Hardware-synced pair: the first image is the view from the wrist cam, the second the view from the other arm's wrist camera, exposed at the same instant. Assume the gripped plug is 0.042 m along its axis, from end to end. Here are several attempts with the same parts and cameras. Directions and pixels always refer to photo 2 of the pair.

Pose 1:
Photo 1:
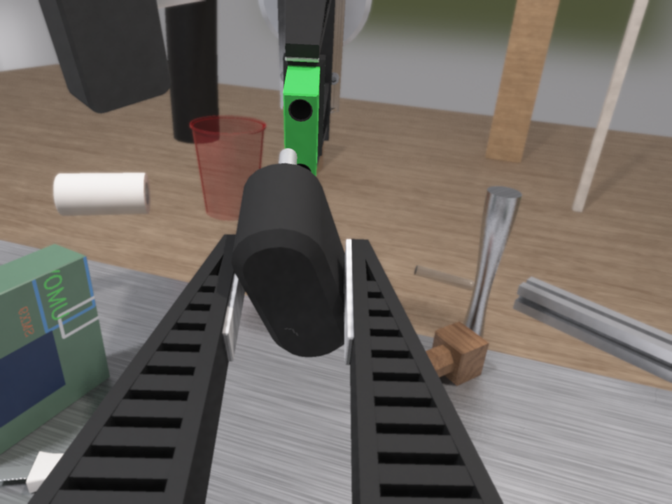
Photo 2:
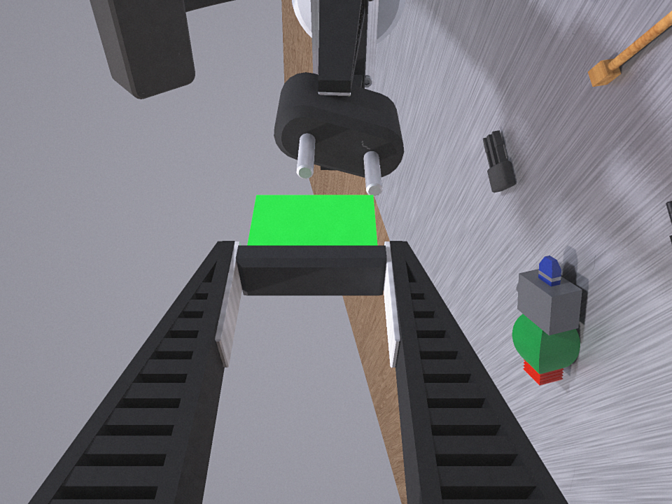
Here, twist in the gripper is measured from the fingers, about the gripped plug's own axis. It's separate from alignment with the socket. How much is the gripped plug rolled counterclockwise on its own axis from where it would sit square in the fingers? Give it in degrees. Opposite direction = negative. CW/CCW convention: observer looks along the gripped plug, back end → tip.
17
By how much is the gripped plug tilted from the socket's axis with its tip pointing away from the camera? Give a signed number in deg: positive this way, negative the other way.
-2
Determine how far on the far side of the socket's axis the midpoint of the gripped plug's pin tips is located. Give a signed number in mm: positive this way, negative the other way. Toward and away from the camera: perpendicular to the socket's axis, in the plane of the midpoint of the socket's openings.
0.2
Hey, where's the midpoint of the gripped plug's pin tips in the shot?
(340, 182)
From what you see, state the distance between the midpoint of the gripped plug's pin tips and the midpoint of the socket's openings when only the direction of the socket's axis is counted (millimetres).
10.8 mm

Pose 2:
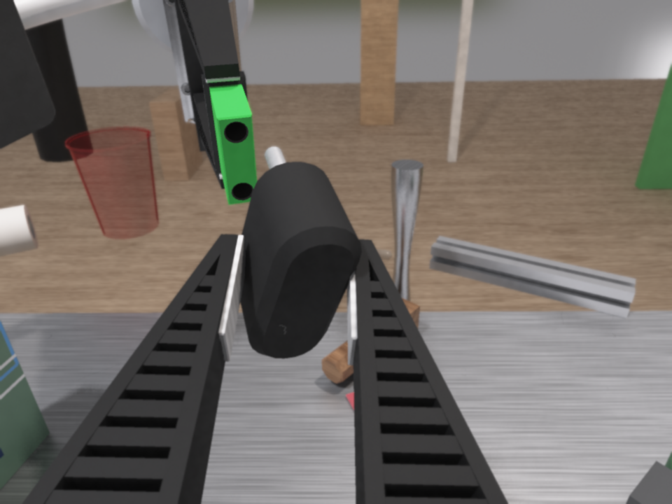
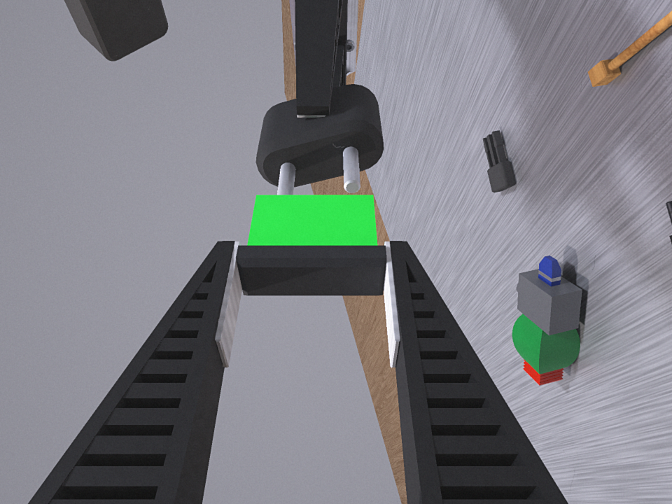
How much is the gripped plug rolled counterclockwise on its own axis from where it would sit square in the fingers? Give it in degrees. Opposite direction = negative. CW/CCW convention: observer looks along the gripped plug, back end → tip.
-16
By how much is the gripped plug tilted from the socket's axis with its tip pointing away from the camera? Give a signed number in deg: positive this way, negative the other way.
-1
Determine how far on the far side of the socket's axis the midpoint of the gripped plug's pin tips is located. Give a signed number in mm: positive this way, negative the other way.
4.8
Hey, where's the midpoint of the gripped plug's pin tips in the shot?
(317, 195)
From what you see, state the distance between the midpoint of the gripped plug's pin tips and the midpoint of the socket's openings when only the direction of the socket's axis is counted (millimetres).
10.7 mm

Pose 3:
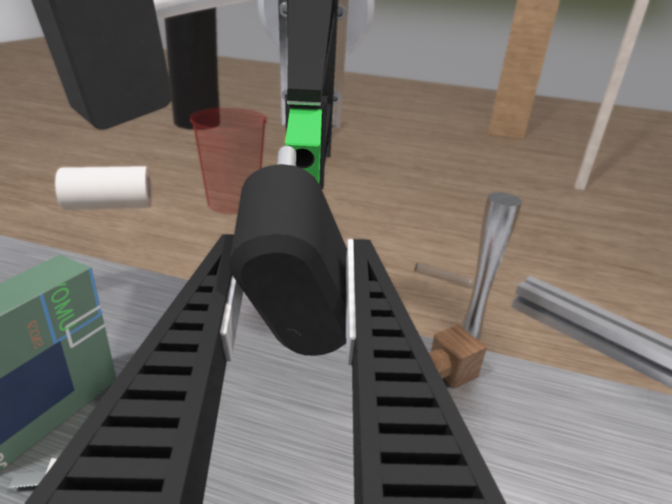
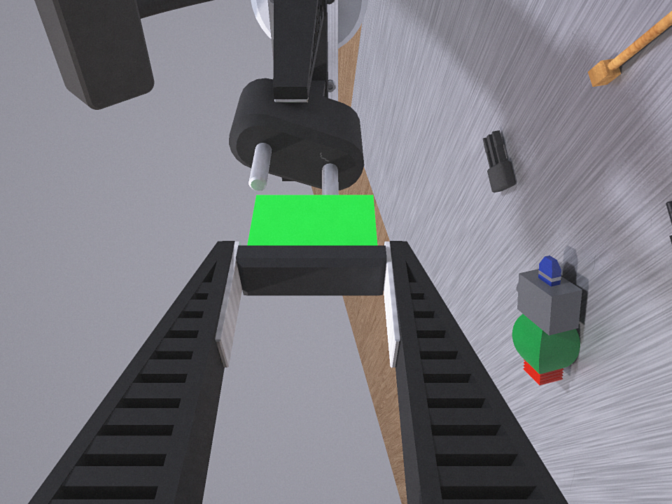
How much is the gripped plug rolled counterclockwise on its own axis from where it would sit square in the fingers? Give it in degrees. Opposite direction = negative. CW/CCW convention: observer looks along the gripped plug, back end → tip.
20
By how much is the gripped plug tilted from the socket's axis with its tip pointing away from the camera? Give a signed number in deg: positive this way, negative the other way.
-2
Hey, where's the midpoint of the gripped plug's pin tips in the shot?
(294, 195)
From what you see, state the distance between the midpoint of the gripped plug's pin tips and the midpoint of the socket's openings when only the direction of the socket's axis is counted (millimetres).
4.4 mm
